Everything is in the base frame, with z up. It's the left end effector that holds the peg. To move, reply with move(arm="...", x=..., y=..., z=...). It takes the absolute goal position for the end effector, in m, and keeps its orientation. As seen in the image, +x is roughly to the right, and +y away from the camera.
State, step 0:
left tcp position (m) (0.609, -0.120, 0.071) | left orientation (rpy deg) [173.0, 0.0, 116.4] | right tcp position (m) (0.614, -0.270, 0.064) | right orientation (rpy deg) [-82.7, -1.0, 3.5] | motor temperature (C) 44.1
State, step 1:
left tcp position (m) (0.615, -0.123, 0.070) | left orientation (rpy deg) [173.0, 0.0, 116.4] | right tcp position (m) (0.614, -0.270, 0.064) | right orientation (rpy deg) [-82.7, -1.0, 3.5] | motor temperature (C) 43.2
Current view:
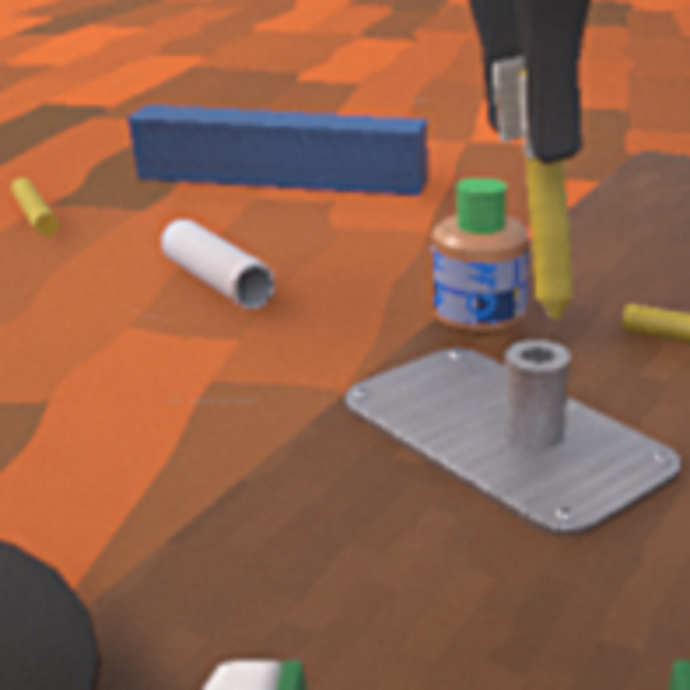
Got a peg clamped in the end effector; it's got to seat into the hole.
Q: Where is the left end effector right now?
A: (0.615, -0.123, 0.070)

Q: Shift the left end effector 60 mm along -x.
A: move(arm="left", x=0.555, y=-0.123, z=0.070)

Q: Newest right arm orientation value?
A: [-82.7, -1.0, 3.5]
